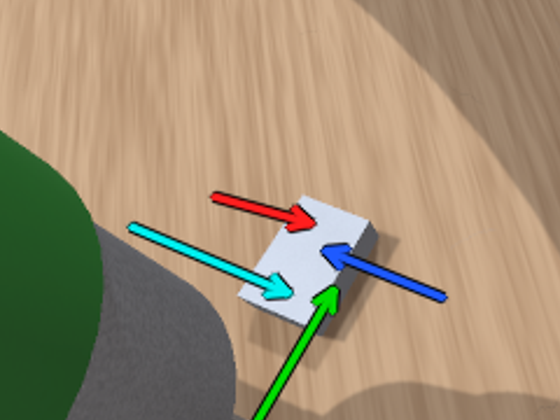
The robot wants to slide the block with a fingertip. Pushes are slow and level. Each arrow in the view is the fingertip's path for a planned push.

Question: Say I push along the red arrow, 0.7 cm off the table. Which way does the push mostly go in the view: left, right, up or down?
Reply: right

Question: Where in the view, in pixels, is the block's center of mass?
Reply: [312, 264]

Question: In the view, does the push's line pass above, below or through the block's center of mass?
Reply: Above it

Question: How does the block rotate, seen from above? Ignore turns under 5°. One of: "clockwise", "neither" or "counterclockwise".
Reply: clockwise
